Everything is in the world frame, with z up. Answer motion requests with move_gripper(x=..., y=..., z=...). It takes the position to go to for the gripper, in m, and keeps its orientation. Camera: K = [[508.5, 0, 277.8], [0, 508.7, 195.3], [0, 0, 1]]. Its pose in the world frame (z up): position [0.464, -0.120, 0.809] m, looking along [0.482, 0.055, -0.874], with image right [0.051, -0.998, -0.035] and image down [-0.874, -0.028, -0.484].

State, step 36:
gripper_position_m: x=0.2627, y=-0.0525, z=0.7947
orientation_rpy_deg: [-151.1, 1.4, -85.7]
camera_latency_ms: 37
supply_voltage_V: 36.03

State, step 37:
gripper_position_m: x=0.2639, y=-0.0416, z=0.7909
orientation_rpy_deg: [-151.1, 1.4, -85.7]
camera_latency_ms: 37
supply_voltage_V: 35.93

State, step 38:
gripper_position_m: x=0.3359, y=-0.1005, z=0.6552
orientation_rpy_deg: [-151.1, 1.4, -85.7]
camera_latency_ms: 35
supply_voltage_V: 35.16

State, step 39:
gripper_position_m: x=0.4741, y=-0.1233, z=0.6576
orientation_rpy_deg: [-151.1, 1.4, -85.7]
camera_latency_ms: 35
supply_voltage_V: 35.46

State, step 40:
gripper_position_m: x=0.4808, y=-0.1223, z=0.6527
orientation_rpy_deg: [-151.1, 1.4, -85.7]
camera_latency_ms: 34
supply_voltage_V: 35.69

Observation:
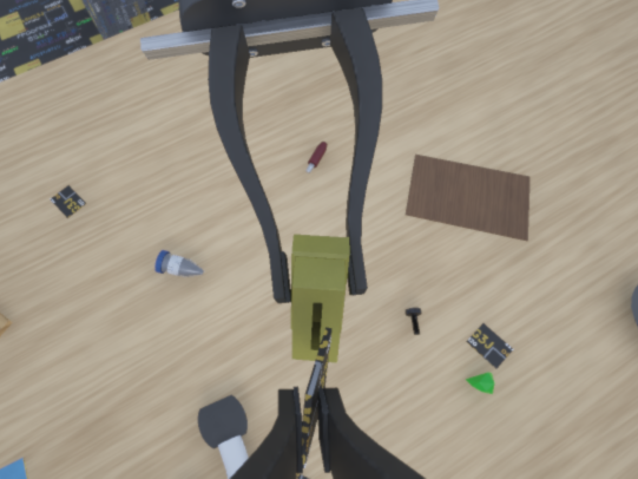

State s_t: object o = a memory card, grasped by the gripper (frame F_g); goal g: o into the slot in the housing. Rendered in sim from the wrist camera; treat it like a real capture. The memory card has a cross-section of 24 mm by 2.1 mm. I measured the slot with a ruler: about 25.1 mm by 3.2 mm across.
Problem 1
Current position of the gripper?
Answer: x=0.4808, y=-0.1223, z=0.6527
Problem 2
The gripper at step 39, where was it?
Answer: x=0.4741, y=-0.1233, z=0.6576
